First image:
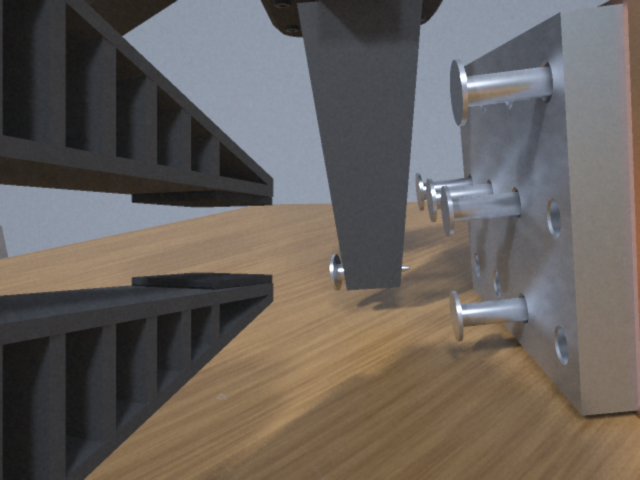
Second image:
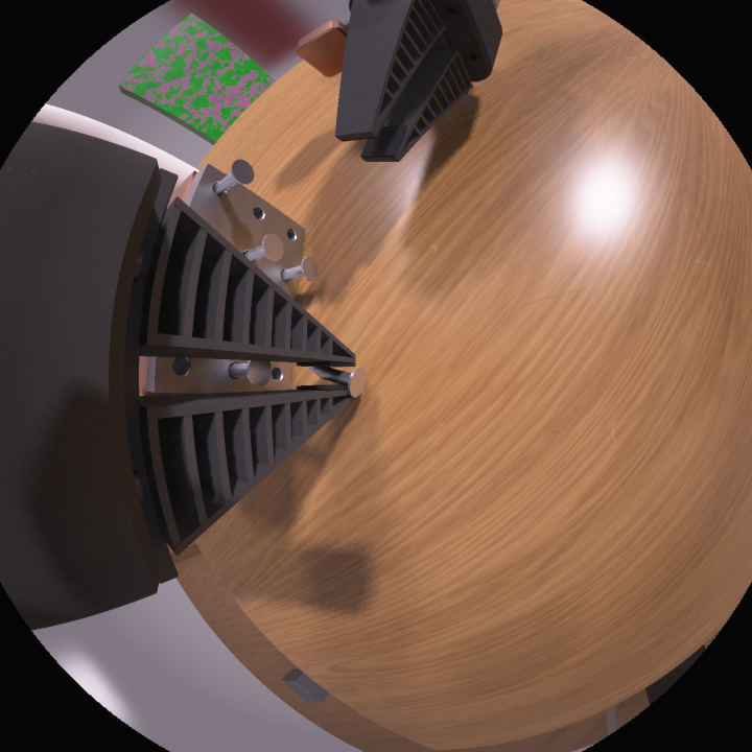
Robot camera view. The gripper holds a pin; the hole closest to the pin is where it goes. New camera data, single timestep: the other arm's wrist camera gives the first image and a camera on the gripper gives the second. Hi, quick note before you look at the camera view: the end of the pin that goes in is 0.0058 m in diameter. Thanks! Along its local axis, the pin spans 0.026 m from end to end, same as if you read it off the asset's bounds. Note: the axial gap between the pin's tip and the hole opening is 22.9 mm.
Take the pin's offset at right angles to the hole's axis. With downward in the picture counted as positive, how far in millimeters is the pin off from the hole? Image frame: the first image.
-1.3 mm

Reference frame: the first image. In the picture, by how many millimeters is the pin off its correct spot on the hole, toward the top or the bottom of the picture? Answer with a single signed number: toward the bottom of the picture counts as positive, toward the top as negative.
-1.3 mm

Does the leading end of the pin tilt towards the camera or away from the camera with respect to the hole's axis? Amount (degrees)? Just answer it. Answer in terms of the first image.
towards, 13°

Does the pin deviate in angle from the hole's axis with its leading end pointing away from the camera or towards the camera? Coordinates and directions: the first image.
towards

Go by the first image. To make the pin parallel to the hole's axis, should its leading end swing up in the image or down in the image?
up

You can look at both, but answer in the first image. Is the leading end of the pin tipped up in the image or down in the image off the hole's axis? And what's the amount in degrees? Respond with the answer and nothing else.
down, 3°

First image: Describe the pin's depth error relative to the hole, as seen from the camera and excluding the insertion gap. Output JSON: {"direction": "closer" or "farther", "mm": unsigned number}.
{"direction": "closer", "mm": 2.7}
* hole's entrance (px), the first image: [476, 264]
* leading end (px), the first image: [409, 268]
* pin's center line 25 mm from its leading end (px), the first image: [338, 272]
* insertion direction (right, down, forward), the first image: [0.99, -0.11, -0.05]
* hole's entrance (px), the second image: [277, 374]
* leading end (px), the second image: [309, 368]
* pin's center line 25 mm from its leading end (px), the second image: [356, 381]
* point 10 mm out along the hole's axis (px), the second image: [291, 374]
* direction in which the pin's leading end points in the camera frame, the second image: [-0.88, -0.23, 0.41]
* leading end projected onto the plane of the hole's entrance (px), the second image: [275, 369]
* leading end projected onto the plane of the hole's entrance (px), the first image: [478, 260]
